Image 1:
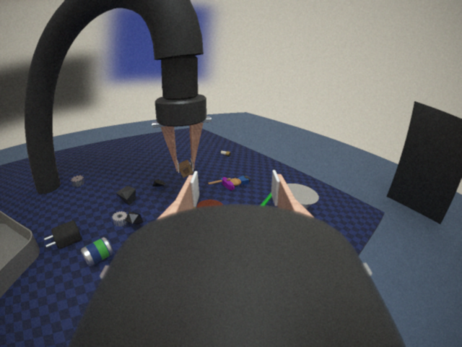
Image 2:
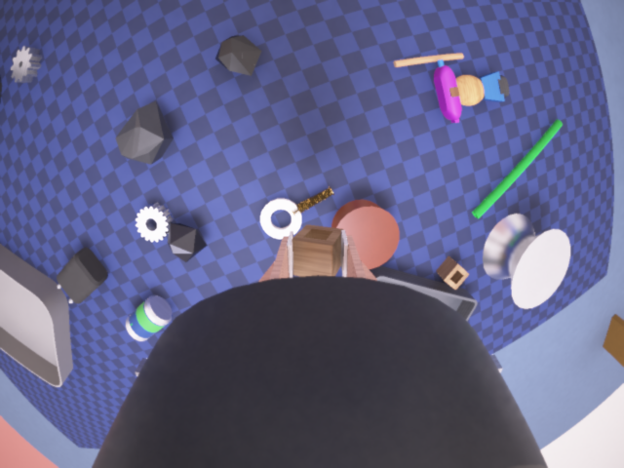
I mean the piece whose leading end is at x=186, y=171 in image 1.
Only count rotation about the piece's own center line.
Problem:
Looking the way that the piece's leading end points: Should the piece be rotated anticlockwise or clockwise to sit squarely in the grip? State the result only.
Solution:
anticlockwise

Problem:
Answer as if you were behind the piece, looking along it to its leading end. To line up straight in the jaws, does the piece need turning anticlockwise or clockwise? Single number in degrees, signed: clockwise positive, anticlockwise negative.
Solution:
-20
